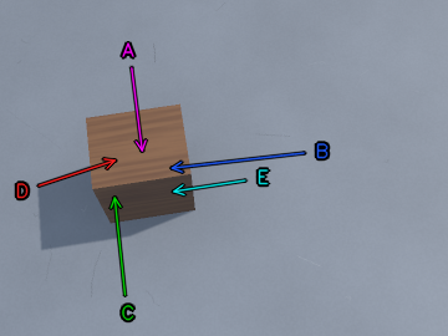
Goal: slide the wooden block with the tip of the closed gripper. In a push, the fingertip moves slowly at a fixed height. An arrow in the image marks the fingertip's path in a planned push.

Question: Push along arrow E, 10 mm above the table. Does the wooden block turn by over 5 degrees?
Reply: Yes
